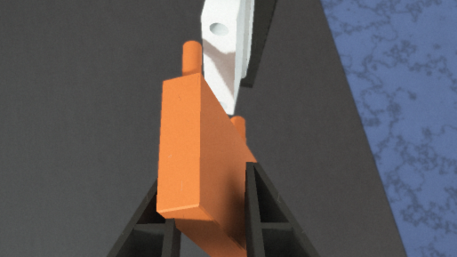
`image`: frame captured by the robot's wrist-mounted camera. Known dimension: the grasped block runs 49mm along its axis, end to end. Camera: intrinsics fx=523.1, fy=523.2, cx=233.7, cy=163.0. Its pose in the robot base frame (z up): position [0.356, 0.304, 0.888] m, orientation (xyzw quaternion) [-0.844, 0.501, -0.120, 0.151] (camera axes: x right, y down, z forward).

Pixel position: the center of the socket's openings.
[219, 71]
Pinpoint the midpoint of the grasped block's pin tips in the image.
[217, 86]
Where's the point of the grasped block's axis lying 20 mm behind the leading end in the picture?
[217, 145]
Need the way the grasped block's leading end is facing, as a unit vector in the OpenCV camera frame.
[-0.02, -0.88, 0.48]
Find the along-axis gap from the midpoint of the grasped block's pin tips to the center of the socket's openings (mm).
3
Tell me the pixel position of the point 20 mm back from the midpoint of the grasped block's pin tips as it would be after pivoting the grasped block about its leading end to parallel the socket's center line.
[203, 146]
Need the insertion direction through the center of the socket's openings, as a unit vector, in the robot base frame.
[0.95, 0.30, -0.04]
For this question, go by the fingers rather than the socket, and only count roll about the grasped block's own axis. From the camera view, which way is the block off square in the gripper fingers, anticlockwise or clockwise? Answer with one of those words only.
anticlockwise
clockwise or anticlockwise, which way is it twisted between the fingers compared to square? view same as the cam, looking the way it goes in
anticlockwise
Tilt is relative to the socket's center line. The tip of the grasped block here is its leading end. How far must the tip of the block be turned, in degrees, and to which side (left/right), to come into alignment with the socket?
10.9 degrees, right
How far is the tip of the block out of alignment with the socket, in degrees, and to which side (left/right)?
10.9 degrees, left
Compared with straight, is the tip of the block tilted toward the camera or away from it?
The tip is tilted 5.5° away from the camera.
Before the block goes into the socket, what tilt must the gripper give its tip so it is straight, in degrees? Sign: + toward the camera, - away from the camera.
+5.5°
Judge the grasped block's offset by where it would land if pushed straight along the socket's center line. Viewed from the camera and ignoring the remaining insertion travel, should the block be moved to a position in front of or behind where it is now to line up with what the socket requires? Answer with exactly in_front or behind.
in_front
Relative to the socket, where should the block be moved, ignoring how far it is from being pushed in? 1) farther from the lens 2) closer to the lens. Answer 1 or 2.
2
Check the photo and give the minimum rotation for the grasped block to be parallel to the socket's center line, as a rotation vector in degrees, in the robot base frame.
[1, -4, -11]
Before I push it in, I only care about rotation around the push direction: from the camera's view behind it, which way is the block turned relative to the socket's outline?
Counterclockwise
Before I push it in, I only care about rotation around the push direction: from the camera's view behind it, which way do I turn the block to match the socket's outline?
Clockwise
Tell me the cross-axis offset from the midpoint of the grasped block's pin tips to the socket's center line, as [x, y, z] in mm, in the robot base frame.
[0.1, 0.0, 3.5]
